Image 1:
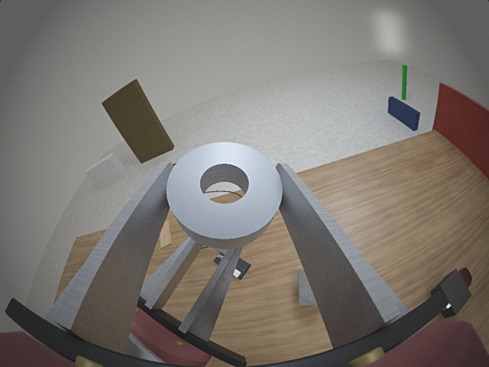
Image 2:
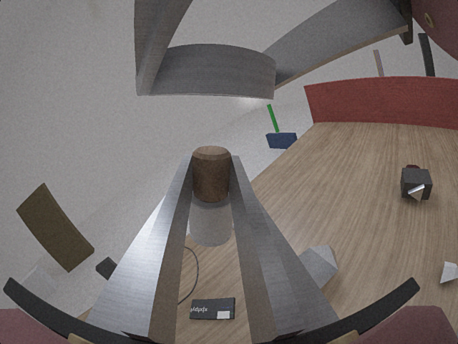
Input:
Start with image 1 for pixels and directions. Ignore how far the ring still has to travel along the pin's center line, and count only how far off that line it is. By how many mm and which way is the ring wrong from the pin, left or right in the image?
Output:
4.2 mm left

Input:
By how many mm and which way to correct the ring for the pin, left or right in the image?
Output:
4.2 mm right

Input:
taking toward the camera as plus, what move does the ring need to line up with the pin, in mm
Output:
-4.5 mm
